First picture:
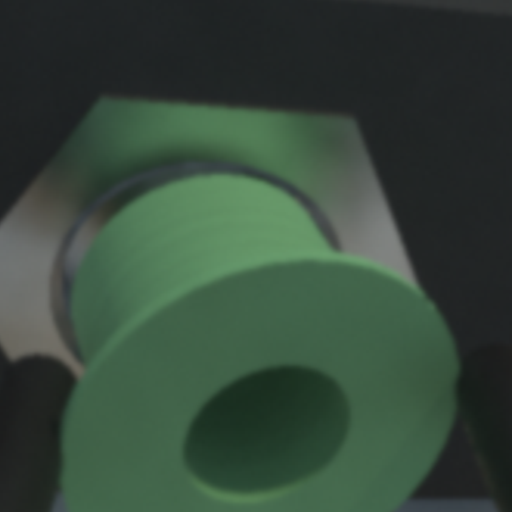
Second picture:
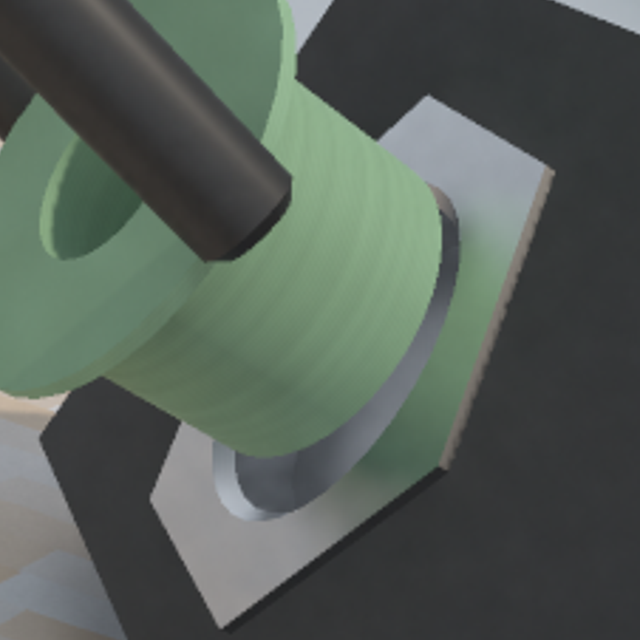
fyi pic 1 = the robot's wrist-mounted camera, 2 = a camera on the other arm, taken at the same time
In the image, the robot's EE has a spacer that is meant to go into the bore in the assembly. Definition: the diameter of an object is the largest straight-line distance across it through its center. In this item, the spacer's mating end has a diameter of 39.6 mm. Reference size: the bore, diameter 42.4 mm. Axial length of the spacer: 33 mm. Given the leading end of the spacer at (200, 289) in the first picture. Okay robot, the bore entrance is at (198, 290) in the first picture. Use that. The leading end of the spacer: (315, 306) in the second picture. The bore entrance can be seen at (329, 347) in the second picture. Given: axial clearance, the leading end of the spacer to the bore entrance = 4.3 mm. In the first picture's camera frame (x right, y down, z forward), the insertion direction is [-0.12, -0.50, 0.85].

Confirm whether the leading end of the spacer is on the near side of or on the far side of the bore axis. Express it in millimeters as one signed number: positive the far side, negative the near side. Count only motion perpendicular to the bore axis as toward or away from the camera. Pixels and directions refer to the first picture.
-3
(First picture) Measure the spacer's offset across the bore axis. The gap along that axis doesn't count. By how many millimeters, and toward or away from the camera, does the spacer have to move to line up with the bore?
3 mm away from the camera.
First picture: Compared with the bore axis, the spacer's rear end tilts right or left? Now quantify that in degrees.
9° right
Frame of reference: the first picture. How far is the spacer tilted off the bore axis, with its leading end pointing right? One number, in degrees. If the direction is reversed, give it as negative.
-9
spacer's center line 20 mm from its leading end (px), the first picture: (239, 373)
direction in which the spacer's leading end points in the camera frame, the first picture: [-0.28, -0.48, 0.83]
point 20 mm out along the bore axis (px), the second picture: (196, 265)
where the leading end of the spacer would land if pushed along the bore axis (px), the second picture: (343, 323)
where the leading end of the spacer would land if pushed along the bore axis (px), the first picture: (197, 273)
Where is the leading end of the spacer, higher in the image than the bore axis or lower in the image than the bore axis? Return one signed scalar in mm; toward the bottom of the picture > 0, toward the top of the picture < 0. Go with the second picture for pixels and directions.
-3
